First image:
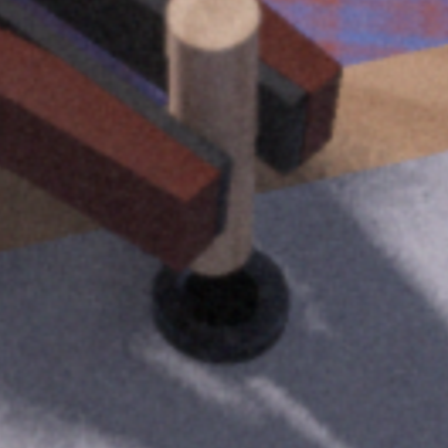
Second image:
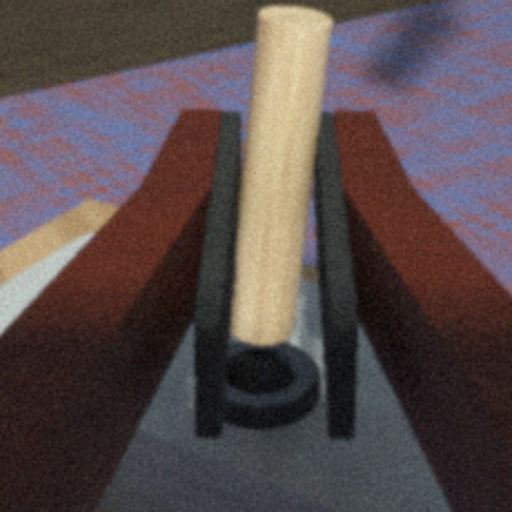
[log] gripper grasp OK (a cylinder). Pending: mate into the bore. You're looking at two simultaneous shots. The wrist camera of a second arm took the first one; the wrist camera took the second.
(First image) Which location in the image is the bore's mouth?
(221, 291)
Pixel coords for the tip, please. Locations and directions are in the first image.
(212, 241)
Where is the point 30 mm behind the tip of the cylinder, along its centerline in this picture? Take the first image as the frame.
(213, 32)
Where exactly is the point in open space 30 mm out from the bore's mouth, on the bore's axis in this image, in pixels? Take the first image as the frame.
(245, 73)
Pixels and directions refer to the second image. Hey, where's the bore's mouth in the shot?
(260, 370)
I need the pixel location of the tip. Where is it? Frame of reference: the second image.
(260, 325)
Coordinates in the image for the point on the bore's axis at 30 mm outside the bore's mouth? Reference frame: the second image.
(261, 98)
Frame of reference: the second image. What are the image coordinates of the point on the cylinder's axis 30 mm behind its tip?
(292, 42)
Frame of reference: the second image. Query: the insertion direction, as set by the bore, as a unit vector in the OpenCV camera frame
[-0.01, 0.96, 0.28]
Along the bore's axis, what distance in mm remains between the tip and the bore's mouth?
6.3 mm
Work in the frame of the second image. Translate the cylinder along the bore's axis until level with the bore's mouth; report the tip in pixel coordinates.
(259, 379)
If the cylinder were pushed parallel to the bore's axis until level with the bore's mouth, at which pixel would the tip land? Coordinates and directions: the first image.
(208, 282)
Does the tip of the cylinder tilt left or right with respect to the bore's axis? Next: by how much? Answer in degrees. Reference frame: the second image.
left, 6°
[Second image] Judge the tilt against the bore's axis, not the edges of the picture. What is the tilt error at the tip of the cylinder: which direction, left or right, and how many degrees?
Left, 6°
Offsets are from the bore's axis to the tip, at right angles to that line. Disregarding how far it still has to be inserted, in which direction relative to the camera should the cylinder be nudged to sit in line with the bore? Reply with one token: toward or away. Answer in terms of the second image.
away
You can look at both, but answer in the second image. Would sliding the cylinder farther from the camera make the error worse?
No
